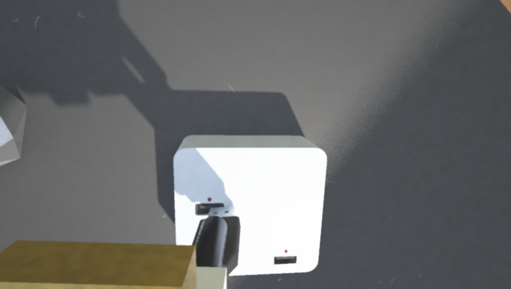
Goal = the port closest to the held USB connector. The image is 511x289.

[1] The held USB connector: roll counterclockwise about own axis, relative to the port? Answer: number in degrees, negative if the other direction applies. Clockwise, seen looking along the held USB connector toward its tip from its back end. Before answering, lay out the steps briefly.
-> Across its tip, its midline runs from (210, 212) to (235, 209)
Matched to the port, that would run from (210, 210) to (235, 211)
So it's rolled about 8° counterclockwise
Answer: +8
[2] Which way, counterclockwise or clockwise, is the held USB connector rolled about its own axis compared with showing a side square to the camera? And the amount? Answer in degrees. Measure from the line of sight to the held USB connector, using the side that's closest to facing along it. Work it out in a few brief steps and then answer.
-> Across its tip, its midline runs from (210, 212) to (235, 209)
Square to the camera, that would run from (210, 208) to (235, 213)
So it's rolled about 18° counterclockwise
Answer: counterclockwise, 18°
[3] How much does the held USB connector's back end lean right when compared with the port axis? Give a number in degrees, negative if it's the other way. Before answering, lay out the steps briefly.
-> Tip at (223, 210)
10 mm back along its center line: (220, 221)
If it were straight, that would be at (223, 220)
The difference has a component of 2.5 px left
At about 2.22 px/mm, that's 2.5 / 2.22 = 1.1 mm
Its back end leans asin(1.1 / 10) = 6° that way, so its tip points right
Answer: -6
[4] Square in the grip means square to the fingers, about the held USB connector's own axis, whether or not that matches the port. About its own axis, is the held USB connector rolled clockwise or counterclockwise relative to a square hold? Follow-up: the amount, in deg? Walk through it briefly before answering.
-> Across its tip, its midline runs from (210, 212) to (235, 209)
Square in the fingers, that would run from (210, 210) to (235, 211)
So it's rolled about 8° counterclockwise
Answer: counterclockwise, 8°
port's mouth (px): (209, 209)
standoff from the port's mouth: 0.9 mm
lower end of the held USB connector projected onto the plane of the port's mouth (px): (223, 210)
